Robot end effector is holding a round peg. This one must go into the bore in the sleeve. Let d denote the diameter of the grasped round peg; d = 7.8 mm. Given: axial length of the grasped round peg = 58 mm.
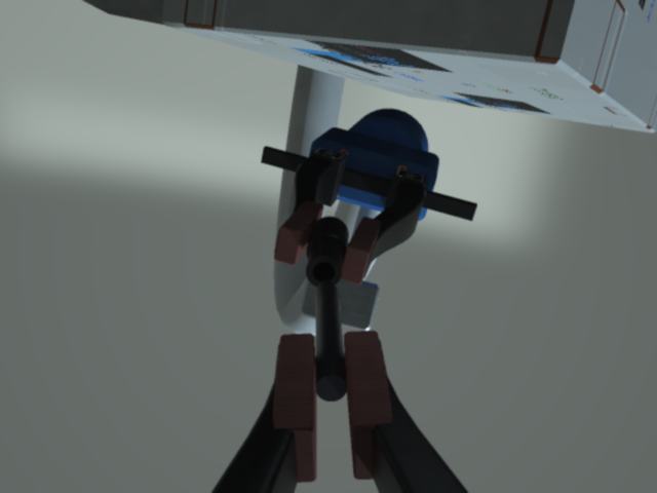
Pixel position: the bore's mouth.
(323, 272)
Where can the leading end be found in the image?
(326, 287)
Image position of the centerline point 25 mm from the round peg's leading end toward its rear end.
(328, 322)
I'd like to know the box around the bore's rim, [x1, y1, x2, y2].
[312, 262, 334, 282]
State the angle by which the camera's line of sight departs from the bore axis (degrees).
25
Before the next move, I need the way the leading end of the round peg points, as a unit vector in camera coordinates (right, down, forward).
[-0.02, -0.38, 0.92]
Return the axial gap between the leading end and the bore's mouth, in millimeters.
11.8
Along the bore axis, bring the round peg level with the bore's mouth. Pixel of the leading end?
(328, 272)
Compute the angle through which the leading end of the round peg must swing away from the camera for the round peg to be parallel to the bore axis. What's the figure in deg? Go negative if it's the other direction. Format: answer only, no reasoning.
-1
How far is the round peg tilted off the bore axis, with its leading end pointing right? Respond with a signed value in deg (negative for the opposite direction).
-4
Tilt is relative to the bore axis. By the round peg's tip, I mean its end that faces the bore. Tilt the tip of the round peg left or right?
Right
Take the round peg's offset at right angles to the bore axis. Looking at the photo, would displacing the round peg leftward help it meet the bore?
Yes
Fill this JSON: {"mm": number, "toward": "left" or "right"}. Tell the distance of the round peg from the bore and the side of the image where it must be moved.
{"mm": 1.8, "toward": "left"}
